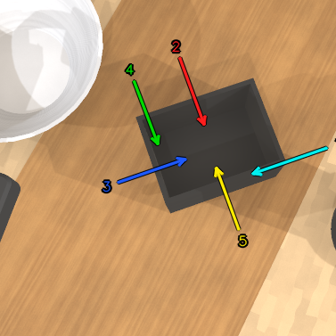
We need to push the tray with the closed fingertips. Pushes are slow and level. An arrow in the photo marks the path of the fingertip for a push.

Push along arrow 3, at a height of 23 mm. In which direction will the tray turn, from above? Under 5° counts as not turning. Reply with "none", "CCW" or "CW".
none
